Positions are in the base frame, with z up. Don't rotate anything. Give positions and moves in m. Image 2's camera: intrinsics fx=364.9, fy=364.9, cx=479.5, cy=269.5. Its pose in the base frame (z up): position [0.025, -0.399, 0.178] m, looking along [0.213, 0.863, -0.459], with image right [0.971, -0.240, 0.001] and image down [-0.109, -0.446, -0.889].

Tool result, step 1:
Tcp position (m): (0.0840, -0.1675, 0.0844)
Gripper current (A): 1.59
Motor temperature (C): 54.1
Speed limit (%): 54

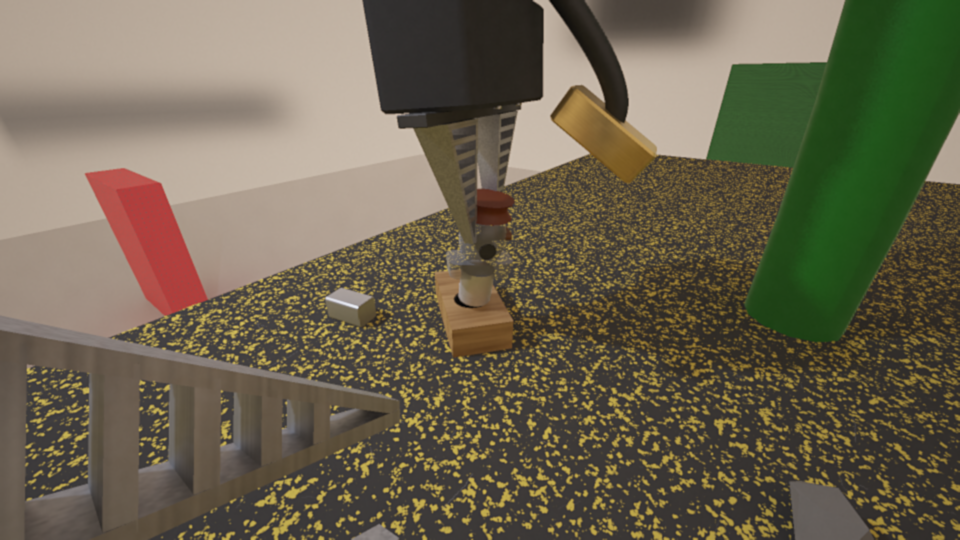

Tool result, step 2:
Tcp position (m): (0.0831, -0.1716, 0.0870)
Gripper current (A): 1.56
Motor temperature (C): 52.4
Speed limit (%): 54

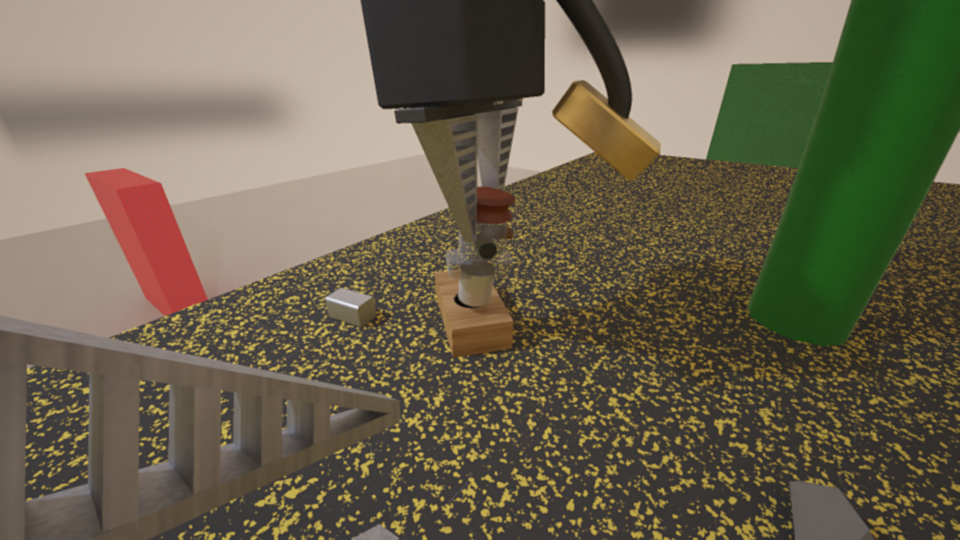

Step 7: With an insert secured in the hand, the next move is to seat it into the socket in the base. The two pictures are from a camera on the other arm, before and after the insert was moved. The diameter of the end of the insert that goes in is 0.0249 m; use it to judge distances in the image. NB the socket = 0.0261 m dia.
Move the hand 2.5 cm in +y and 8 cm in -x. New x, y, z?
(0.0031, -0.1466, 0.0870)

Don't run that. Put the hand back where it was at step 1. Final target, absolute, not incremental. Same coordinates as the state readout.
(0.0840, -0.1675, 0.0844)
